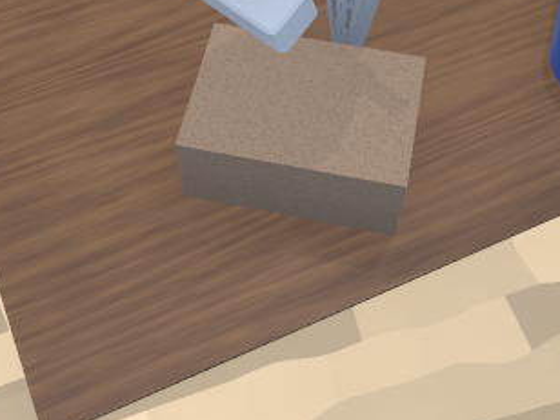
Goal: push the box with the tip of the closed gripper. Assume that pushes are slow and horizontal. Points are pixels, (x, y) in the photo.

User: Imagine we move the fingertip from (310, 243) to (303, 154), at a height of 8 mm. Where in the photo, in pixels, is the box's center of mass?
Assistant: (303, 127)

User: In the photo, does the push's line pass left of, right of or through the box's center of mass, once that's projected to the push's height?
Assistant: Through it

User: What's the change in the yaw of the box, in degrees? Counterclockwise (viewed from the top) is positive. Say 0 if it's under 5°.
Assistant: 0
